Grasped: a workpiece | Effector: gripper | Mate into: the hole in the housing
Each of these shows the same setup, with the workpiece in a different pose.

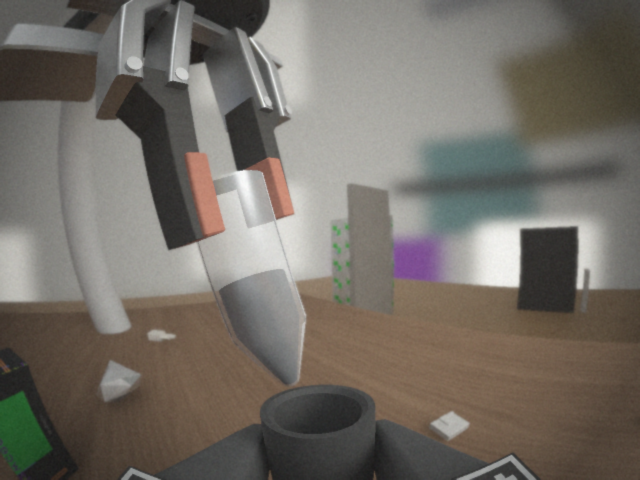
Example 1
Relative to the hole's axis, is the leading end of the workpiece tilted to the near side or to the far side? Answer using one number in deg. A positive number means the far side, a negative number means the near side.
13
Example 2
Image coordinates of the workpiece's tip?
(290, 381)
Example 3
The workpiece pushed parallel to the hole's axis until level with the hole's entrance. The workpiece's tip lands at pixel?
(291, 389)

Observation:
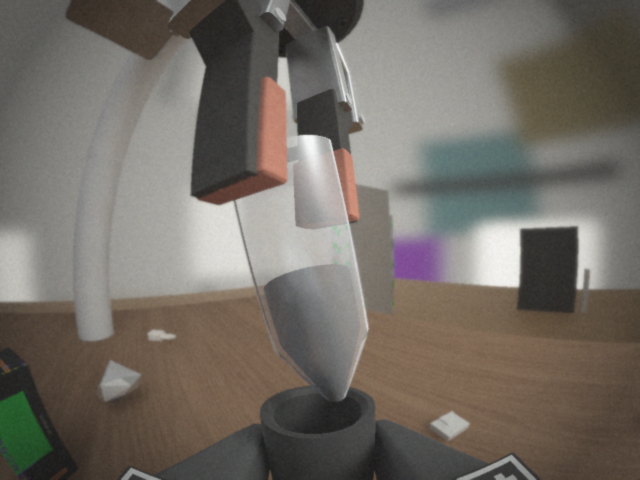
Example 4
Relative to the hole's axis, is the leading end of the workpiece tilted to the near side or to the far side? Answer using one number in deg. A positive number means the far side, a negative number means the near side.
16
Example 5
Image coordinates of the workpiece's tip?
(335, 395)
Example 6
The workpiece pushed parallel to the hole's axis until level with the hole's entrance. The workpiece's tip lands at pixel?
(336, 403)

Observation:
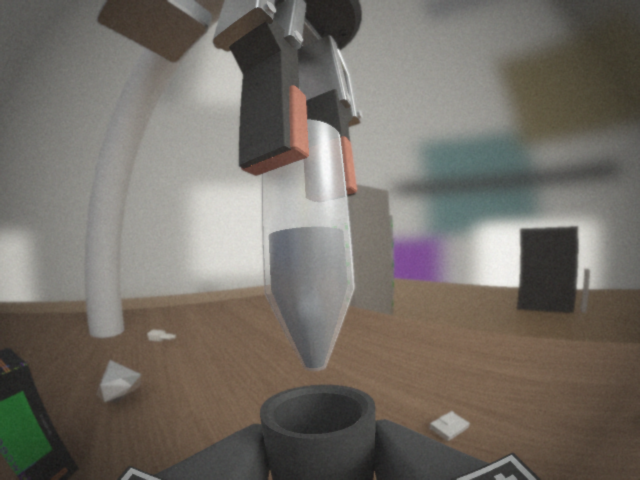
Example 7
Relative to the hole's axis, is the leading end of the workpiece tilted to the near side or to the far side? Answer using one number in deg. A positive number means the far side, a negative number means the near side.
0
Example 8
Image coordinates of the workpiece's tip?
(314, 367)
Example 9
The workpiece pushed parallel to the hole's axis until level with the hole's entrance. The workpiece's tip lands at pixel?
(317, 406)

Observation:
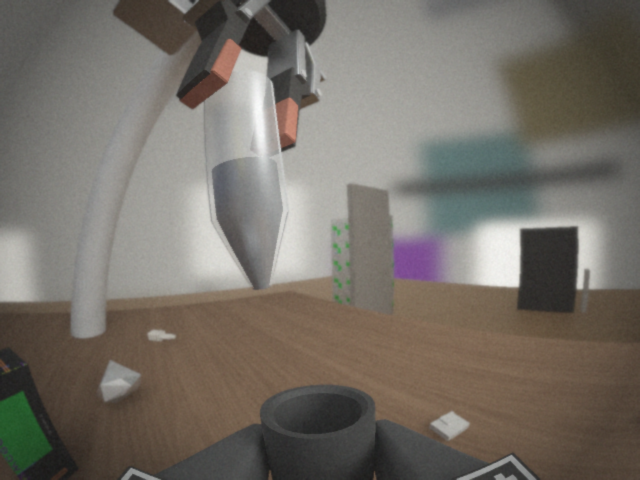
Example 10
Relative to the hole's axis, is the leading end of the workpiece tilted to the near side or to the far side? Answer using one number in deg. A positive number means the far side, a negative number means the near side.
10
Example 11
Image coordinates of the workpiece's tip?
(261, 287)
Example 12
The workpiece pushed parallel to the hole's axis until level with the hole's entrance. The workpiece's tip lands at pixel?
(271, 396)

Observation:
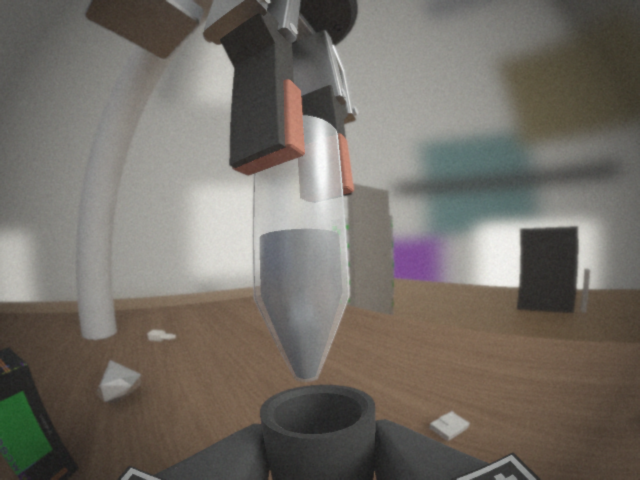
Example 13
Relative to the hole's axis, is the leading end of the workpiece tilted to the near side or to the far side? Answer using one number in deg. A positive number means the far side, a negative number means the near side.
-1
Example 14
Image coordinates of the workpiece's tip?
(306, 377)
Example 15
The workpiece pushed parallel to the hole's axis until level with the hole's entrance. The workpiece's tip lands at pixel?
(309, 414)

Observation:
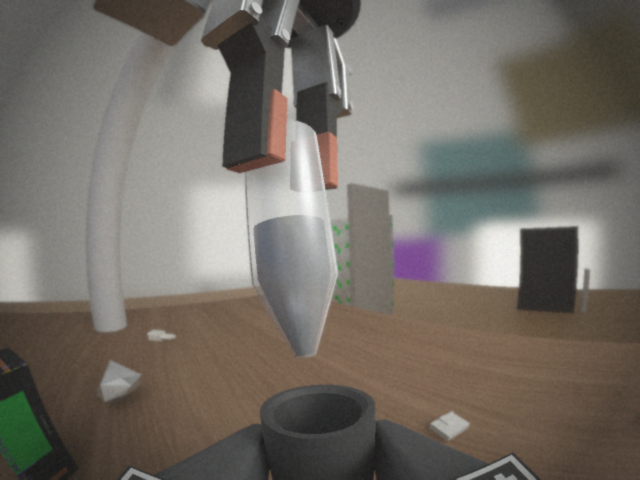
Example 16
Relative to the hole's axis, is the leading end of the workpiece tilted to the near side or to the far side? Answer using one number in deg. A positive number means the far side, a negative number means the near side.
-3
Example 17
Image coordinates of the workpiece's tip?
(305, 354)
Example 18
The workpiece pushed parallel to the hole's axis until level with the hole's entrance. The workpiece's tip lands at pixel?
(309, 404)

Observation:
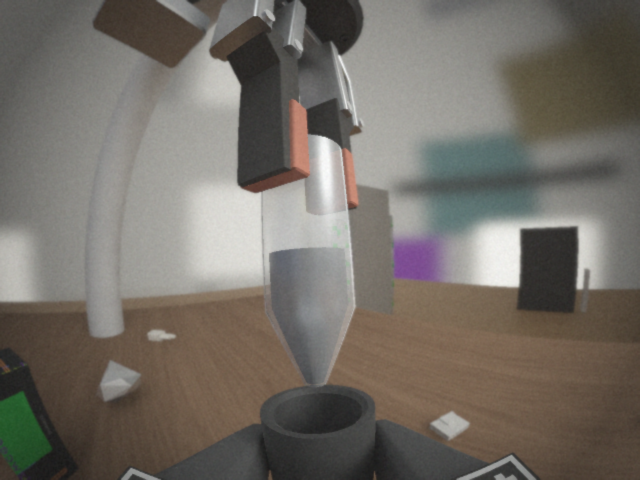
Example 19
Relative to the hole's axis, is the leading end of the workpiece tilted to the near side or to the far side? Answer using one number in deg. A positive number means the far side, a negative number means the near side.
0
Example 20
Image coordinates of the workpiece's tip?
(315, 383)
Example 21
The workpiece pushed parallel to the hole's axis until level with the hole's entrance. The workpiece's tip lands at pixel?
(317, 406)

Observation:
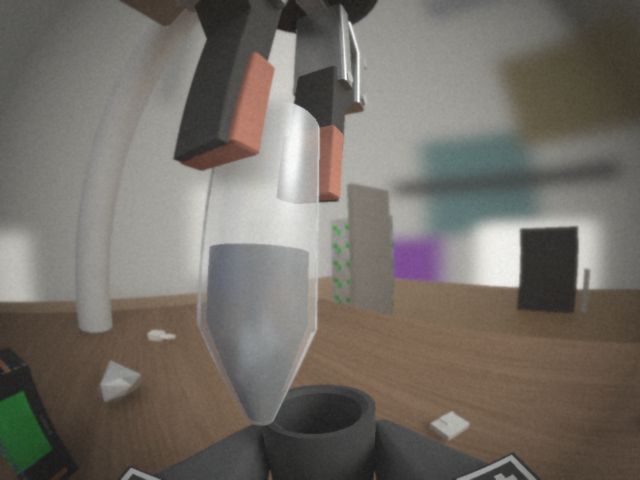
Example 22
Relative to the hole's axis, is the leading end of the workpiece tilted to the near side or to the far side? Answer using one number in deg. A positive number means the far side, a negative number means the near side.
-1
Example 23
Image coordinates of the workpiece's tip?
(259, 418)
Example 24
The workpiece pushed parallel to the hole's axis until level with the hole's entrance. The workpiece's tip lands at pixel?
(264, 442)
